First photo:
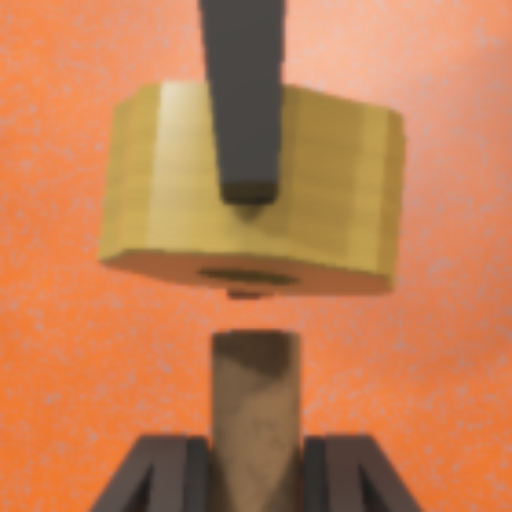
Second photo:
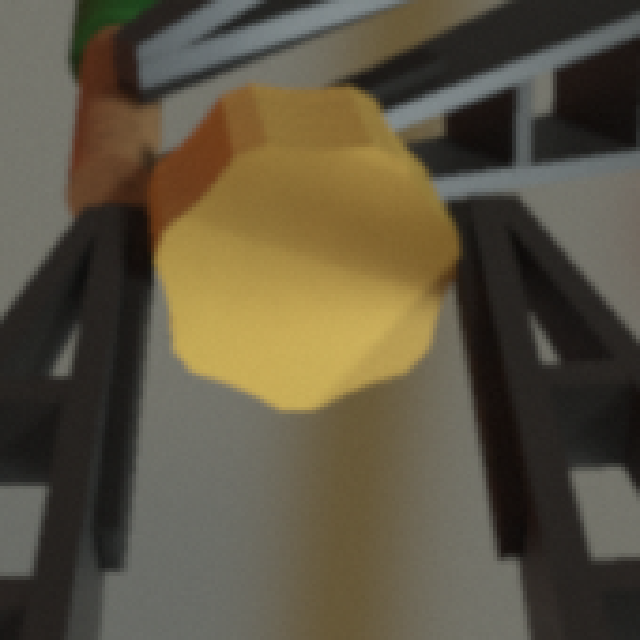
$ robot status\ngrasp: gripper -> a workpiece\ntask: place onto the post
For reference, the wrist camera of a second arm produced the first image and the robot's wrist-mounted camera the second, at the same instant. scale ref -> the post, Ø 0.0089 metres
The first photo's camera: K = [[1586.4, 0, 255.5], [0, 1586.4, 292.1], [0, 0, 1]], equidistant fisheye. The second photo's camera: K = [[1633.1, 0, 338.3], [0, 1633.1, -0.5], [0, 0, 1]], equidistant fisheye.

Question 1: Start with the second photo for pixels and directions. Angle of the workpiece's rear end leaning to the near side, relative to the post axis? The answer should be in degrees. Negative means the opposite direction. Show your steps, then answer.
If it were straight, the workpiece would be seen about 31° from end-on
It's seen about 26° from end-on
Its rear end leans 31 - 26 = 5° to the near side, so its leading end points to the far side
So: 5
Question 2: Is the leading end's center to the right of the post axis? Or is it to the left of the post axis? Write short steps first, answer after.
Leading end at [288, 208], post at [112, 197]
Gap along the axis ≈ 2.7 mm
Pushed straight on, it lands at [286, 194]
Its miss has a component of 174.4 px right
Scale that way ≈ 10.57 px/mm
Offset = 174.4 / 10.57 = 16.5 mm
So: Right
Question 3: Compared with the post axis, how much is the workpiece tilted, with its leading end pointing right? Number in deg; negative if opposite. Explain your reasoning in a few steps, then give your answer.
Leading end at [288, 208]
10 mm back along its center line: [302, 257]
If it were straight, that would be at [295, 266]
The difference has a component of 7.1 px right
At about 11.37 px/mm, that's 7.1 / 11.37 = 0.6 mm
Its rear end leans asin(0.6 / 10) = 3° that way, so its leading end points left
So: -3
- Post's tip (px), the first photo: [256, 335]
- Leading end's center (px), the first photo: [249, 276]
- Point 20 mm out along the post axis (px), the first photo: [256, 136]
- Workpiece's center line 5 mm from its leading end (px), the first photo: [254, 220]
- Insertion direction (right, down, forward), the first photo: [0.00, 0.98, -0.18]
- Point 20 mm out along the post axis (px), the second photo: [104, 317]
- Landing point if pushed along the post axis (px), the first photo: [249, 307]
